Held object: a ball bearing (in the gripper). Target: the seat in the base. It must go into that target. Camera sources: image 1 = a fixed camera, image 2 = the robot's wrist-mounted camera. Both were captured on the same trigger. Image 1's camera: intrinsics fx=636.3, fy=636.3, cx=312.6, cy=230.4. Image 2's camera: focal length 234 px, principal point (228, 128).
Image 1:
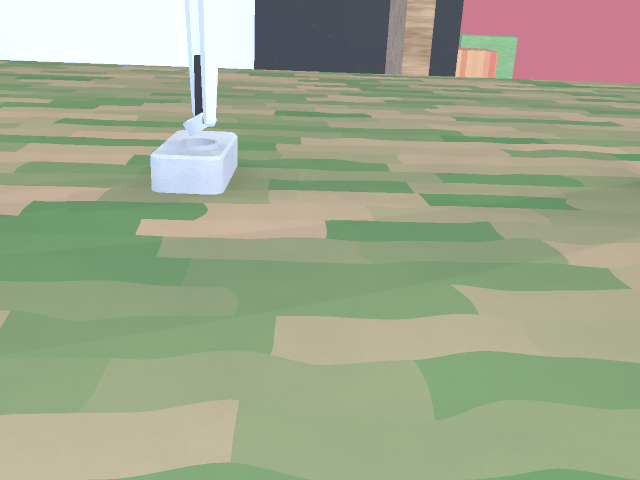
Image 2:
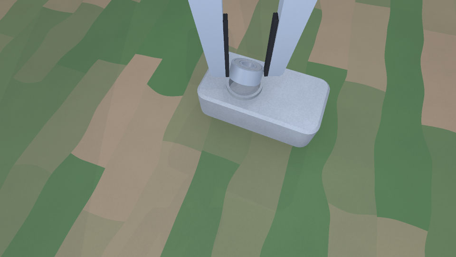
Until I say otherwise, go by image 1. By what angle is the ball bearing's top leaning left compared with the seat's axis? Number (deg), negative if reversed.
+30
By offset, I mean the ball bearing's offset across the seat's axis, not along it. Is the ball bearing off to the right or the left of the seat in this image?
The right
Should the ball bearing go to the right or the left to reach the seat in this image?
The left
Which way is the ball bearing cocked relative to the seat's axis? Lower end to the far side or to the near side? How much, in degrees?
Near side, 9°
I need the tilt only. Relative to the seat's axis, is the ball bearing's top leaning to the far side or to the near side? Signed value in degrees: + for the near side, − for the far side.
-9
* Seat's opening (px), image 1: (198, 141)
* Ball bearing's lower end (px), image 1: (203, 128)
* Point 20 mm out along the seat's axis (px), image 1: (197, 102)
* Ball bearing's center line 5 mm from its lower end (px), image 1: (198, 119)
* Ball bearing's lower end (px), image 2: (244, 78)
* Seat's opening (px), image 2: (244, 82)
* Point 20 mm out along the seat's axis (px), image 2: (246, 55)
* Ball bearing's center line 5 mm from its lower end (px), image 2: (246, 68)
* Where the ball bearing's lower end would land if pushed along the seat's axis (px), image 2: (243, 86)
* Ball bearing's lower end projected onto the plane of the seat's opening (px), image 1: (204, 141)
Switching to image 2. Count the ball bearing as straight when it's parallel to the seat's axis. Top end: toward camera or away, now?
away
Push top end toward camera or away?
toward
